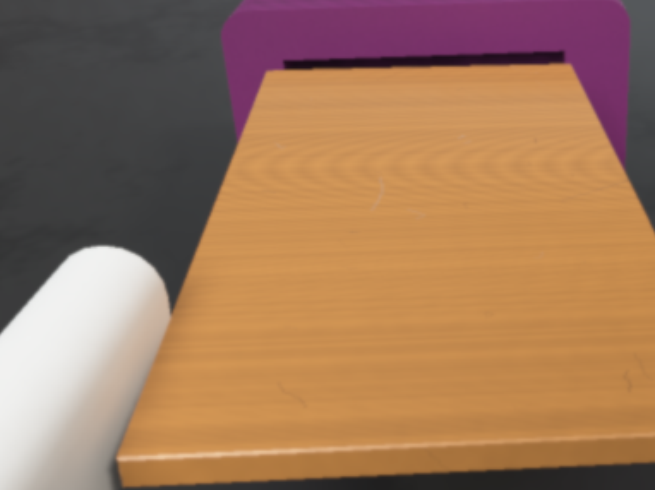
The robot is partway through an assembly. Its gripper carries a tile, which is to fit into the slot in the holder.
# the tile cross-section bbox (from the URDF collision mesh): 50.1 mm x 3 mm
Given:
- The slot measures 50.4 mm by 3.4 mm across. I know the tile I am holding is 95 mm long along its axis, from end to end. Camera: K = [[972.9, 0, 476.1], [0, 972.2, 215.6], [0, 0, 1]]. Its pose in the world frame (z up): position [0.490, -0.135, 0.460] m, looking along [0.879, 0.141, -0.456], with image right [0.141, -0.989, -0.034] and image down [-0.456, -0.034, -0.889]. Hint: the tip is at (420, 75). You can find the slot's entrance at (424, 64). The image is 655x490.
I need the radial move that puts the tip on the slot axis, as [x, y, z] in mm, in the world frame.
[0.0, 0.1, -2.4]

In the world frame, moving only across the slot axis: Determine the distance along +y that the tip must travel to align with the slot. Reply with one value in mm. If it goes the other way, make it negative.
0.1

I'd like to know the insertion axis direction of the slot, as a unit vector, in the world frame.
[0.99, 0.14, 0.00]

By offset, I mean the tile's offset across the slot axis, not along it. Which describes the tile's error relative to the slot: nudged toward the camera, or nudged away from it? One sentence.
It's nudged toward the camera.

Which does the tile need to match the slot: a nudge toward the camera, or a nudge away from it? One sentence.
It needs a nudge away from the camera.

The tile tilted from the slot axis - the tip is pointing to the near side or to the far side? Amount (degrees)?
Far side, 1.0°

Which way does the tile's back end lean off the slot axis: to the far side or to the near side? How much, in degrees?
Near side, 1.0°

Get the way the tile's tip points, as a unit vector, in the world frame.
[0.98, 0.21, 0.00]

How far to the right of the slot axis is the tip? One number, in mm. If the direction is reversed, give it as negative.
-0.4

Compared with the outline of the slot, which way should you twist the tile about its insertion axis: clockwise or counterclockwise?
Twist it counterclockwise.

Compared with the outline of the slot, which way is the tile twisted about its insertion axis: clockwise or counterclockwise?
It's twisted clockwise.

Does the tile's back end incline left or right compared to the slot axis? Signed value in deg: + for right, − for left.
3.7

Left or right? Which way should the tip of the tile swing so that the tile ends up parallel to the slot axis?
Right
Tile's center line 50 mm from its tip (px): (427, 209)
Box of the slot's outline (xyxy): [282, 50, 565, 78]
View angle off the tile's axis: 18.6°
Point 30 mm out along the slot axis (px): (415, 127)
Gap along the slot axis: 13.1 mm
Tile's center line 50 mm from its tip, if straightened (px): (399, 212)
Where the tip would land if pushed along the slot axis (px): (424, 51)
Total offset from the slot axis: 2.4 mm
